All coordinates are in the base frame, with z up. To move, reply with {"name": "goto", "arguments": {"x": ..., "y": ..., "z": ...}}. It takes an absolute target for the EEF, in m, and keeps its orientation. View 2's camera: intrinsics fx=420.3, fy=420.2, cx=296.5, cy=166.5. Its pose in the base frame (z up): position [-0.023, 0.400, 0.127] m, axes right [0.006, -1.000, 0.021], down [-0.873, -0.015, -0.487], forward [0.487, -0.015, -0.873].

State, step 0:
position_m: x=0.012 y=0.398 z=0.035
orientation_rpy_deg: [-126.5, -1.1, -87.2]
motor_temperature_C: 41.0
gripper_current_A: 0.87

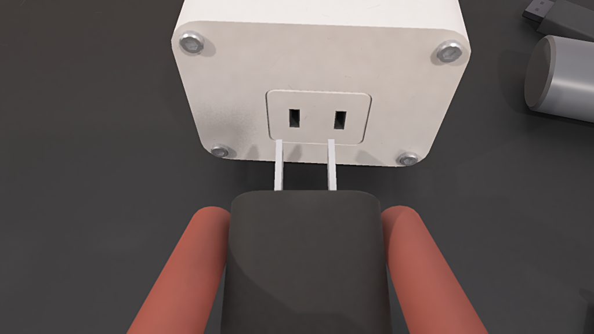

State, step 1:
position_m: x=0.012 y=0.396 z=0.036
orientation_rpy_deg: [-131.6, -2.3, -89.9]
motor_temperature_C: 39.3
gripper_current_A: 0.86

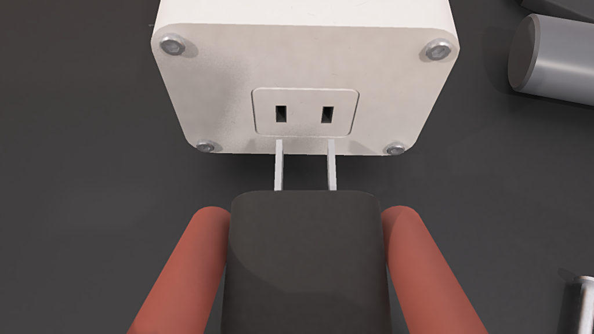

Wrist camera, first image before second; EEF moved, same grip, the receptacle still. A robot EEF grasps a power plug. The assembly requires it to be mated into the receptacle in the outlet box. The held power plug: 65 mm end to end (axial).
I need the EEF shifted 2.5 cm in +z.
{"name": "goto", "arguments": {"x": 0.012, "y": 0.396, "z": 0.061}}
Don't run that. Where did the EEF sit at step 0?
x=0.012 y=0.398 z=0.035
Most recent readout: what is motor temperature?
39.3 C
